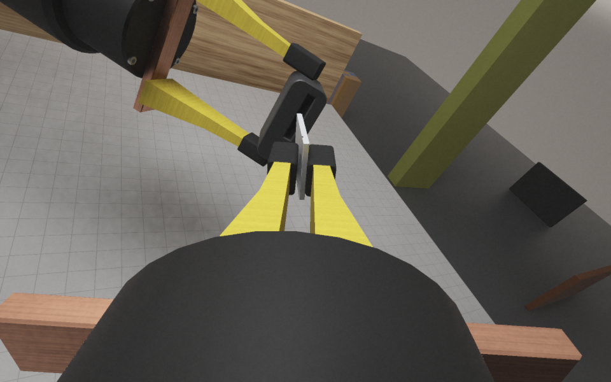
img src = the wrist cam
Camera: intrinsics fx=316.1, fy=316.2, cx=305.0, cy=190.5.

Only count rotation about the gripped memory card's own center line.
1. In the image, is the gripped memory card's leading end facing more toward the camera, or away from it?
Away
